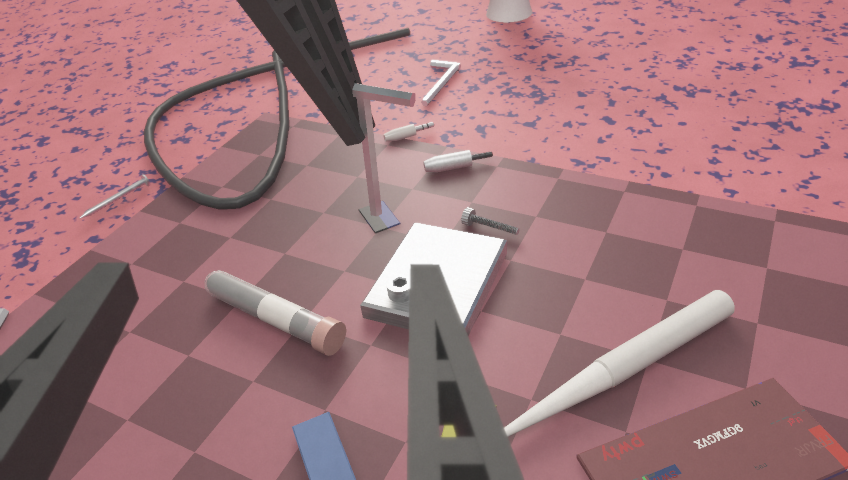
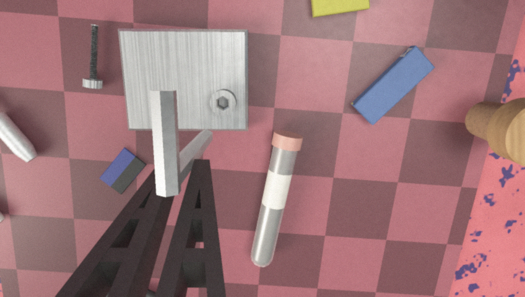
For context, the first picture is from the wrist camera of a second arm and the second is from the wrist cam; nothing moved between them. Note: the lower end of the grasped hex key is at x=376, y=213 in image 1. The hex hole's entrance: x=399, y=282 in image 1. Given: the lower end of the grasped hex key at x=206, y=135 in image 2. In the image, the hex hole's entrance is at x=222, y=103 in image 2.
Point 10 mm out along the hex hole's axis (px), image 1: x=397, y=266
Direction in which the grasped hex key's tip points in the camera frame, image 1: [0.04, 0.75, 0.66]

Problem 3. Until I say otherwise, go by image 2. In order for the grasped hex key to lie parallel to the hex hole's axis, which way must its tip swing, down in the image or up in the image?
Up

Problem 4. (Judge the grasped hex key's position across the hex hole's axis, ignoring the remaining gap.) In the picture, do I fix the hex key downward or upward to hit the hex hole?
Fix it upward in the picture.

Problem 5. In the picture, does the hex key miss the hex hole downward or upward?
It misses downward in the picture.
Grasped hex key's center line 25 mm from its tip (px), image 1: x=370, y=165
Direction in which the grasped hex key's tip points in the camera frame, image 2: [-0.01, -0.21, 0.98]

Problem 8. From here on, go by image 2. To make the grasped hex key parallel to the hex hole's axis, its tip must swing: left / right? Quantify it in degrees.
0°
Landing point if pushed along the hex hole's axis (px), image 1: x=386, y=274
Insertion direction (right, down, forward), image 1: [0.09, 0.76, 0.64]
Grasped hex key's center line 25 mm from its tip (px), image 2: x=195, y=149
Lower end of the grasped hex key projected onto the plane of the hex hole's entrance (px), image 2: x=217, y=119
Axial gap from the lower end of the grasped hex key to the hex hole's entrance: 36.9 mm

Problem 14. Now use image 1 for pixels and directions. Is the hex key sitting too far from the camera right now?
Yes

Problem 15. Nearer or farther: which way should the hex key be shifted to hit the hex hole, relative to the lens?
Nearer
